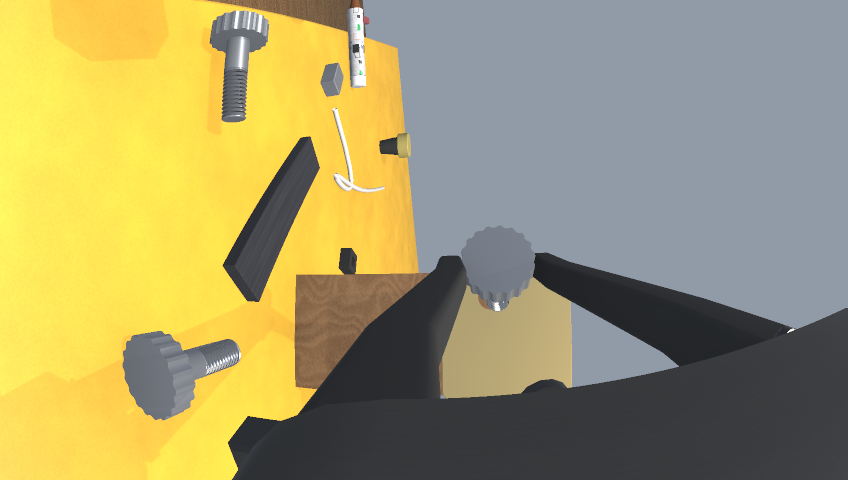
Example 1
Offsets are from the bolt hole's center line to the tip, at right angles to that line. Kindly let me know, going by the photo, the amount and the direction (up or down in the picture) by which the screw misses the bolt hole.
Down, 2.6 mm
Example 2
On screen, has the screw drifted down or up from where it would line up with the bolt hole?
Down
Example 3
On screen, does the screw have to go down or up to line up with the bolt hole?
Up
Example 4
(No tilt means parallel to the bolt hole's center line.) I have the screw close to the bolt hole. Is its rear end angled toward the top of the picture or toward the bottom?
Top
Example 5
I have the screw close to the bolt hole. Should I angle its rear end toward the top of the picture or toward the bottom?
Bottom
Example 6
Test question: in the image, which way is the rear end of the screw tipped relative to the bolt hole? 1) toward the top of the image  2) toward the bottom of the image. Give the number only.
1
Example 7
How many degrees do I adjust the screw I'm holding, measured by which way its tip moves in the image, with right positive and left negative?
-5°
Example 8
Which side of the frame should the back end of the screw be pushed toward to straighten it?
Right
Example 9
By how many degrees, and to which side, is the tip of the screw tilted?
5° to the right
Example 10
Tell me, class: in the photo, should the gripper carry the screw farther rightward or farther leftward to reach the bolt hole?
It should carry it farther leftward.
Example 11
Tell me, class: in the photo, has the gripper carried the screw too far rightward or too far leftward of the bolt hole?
It has carried it too far rightward.
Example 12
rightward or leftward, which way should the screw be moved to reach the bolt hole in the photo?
leftward
